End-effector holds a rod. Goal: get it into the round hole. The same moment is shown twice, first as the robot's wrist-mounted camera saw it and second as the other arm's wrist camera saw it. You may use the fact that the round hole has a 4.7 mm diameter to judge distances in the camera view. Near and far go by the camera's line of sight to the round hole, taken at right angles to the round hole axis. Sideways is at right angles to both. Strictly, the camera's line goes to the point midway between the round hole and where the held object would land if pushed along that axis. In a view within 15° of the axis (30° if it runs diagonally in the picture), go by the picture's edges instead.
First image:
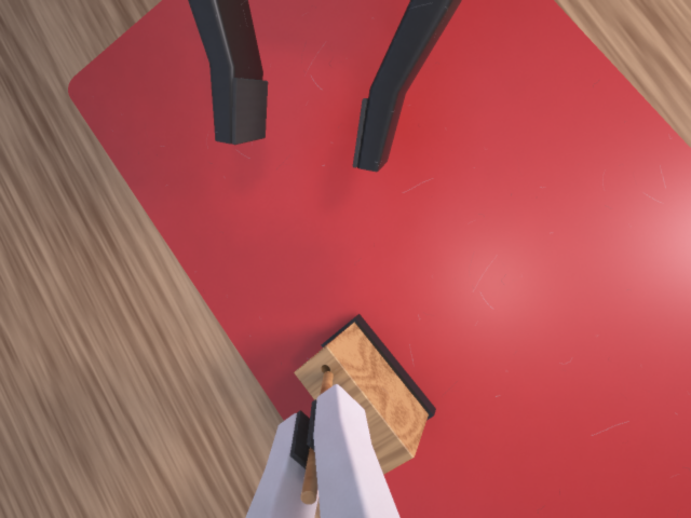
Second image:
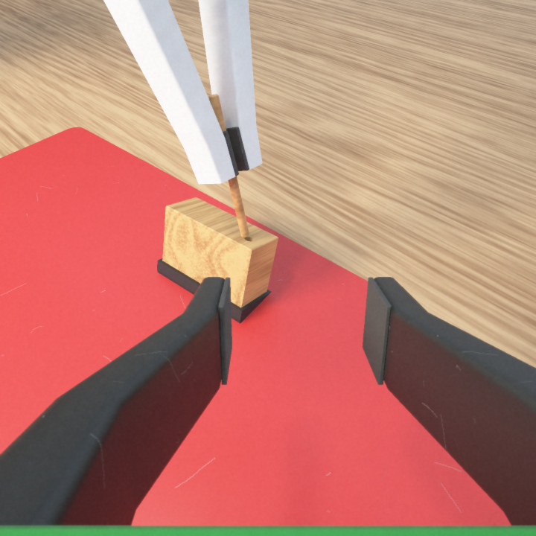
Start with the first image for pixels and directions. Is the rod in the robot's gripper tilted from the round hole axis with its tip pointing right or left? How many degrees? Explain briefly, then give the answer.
Tip at [328, 375]
50 mm back along its center line: [316, 451]
If it were straight, that would be at [265, 440]
The difference has a component of 43.5 px right
At about 3.15 px/mm, that's 43.5 / 3.15 = 13.8 mm
Its tail end leans asin(13.8 / 50) = 16° that way, so its tip points left
Answer: left, 16 degrees

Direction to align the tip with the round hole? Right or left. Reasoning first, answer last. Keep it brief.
Tip at [328, 375], round hole at [325, 369]
Gap along the axis ≈ 0.8 mm
Pushed straight in, it lands at [329, 374]
Its miss has a component of 6.0 px right
Scale that way ≈ 2.24 px/mm
Offset = 6.0 / 2.24 = 2.7 mm
Answer: left

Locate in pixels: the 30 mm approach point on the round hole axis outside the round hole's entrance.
[292, 402]

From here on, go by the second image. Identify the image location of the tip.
[245, 235]

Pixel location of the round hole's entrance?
[249, 239]

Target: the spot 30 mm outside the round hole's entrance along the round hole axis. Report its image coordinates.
[259, 183]

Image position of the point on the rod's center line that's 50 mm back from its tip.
[223, 139]

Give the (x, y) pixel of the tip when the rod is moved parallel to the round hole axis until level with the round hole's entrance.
[245, 236]
